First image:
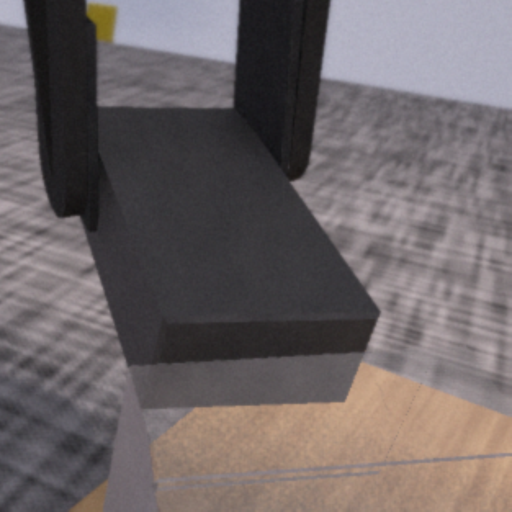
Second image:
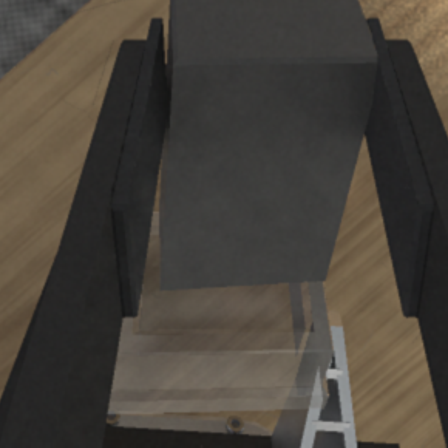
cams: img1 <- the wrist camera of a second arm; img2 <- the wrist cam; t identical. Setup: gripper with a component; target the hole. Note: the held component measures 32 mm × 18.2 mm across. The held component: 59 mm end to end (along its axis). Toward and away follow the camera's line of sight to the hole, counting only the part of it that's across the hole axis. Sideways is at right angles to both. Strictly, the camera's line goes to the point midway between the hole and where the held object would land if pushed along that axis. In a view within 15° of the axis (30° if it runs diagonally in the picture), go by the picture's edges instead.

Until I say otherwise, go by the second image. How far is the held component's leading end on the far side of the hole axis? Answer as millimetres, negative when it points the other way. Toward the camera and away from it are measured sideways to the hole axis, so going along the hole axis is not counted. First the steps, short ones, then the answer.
The second image: leading end at (238, 243), hole at (222, 276)
The first image: leading end at (260, 364), hole at (274, 429)
Let g be the gap along the axis, d the offset away from the second image's camera, and s the offset to the right in the second image
s ≈ 2.2 mm
In the second image it looks 6.3 mm out along the axis: 0.46 g + 0.89 d - 0.01 s = 6.3
In the first image it looks 8.6 mm out along the axis: 0.85 g - 0.52 d - 0.13 s = 8.6
Solving: g = 11.2 mm, d = 1.3 mm
So: 1.3
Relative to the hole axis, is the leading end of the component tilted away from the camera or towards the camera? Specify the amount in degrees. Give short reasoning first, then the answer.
If it were straight, the component would be seen about 30° from end-on
It's seen about 33° from end-on
Its back end leans 33 - 30 = 3° away from the camera, so its leading end points towards the camera
So: Towards, 3°
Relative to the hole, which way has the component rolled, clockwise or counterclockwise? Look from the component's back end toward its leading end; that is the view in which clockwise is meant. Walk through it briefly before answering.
Across its leading end, its midline runs from (162, 247) to (312, 239)
Matched to the hole, that would run from (163, 243) to (313, 243)
So it's rolled about 3° counterclockwise
So: Counterclockwise
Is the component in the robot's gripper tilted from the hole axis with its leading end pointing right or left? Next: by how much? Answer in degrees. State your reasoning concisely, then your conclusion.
Leading end at (238, 243)
50 mm back along its center line: (265, 62)
If it were straight, that would be at (269, 75)
The difference has a component of 5.3 px left
At about 6.07 px/mm, that's 5.3 / 6.07 = 0.9 mm
Its back end leans asin(0.9 / 50) = 1° that way, so its leading end points right
So: Right, 1°
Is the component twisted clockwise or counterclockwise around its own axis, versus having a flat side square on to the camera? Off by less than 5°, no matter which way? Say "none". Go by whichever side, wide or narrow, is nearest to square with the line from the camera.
Counterclockwise
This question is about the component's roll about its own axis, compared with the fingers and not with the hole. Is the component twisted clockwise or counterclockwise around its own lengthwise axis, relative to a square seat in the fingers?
Counterclockwise
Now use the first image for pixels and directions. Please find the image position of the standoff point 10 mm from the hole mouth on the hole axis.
(248, 368)
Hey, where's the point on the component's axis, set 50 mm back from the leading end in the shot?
(164, 170)
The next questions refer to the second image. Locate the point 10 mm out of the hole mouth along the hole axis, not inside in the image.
(226, 250)
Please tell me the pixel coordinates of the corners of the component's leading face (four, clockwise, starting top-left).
(162, 209), (304, 203), (320, 279), (163, 289)
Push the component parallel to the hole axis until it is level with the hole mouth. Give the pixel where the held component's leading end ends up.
(233, 272)
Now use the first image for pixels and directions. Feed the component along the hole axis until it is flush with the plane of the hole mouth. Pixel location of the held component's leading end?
(290, 431)
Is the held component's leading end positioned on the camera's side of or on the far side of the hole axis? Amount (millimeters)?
Far side, 1.7 mm
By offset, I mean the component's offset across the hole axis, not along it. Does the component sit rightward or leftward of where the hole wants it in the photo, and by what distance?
Rightward, 1.8 mm
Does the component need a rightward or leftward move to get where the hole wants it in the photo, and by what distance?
Leftward, 1.8 mm
